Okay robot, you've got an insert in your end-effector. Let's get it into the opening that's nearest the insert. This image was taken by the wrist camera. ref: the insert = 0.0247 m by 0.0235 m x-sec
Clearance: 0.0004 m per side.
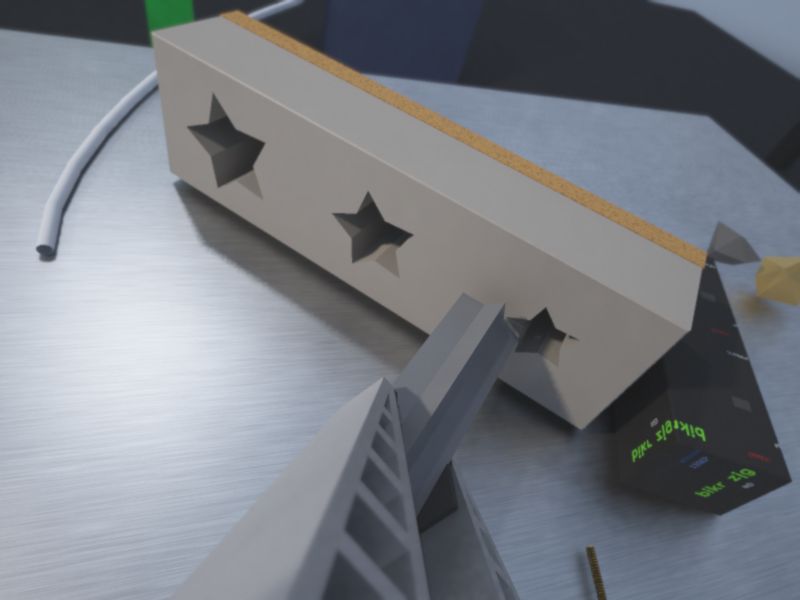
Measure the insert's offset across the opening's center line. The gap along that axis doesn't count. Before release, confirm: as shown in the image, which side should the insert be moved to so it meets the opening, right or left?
Right

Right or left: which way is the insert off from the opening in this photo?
It's off to the left.

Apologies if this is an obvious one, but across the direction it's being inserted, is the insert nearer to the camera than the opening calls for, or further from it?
nearer
